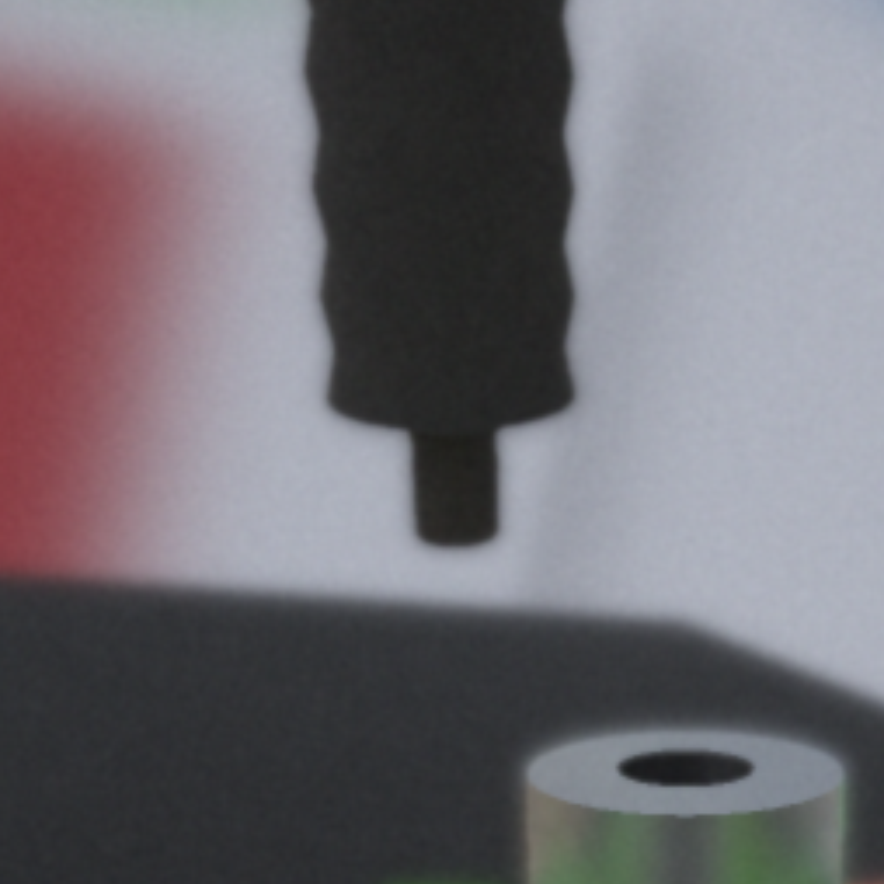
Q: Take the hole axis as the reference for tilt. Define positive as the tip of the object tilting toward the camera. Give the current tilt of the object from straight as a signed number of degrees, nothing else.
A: -15
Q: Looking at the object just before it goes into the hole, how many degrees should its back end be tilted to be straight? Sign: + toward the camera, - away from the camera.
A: -15°
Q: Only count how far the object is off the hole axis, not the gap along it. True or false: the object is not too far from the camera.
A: False
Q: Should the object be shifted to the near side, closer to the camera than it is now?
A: Yes
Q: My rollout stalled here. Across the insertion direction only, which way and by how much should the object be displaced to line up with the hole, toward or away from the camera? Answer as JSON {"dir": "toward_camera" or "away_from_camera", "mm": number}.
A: {"dir": "toward_camera", "mm": 23.1}
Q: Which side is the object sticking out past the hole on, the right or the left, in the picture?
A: left
